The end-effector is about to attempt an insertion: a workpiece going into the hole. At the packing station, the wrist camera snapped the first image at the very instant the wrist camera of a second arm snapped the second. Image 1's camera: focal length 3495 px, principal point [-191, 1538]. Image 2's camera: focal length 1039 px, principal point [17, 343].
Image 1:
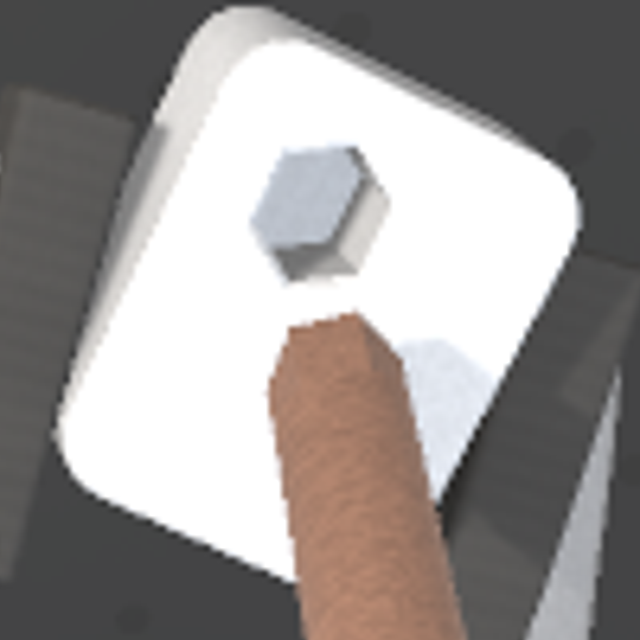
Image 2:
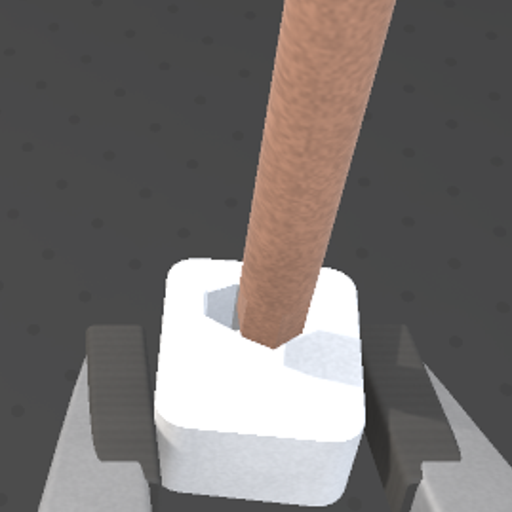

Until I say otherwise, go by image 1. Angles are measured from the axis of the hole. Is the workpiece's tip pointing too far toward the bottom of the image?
No
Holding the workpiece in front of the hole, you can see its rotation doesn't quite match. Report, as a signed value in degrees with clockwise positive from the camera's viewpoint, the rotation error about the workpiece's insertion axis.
-9 degrees
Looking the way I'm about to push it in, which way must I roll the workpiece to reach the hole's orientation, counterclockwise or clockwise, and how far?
Clockwise, 9°.
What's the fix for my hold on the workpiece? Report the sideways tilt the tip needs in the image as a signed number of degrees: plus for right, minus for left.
-6°
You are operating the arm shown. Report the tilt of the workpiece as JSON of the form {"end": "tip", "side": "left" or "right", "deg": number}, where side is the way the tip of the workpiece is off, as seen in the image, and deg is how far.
{"end": "tip", "side": "right", "deg": 6}
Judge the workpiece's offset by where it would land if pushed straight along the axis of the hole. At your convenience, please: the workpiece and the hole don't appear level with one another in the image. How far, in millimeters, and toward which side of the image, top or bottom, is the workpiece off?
Toward the bottom, 9.6 mm
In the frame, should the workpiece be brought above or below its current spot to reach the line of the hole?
Above
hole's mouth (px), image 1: [325, 216]
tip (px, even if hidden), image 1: [332, 370]
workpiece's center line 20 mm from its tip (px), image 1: [357, 499]
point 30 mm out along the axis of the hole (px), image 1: [416, 311]
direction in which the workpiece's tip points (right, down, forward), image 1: [0.02, -0.68, 0.73]
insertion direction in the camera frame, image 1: [-0.07, -0.53, 0.85]
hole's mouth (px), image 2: [237, 303]
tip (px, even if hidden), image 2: [268, 321]
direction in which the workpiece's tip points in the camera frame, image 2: [0.10, 0.50, 0.86]
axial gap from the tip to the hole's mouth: 5.6 mm
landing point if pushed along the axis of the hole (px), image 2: [264, 348]
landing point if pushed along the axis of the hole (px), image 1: [317, 352]
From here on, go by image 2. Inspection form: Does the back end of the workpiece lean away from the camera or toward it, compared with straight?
The back end leans 12° toward the camera.
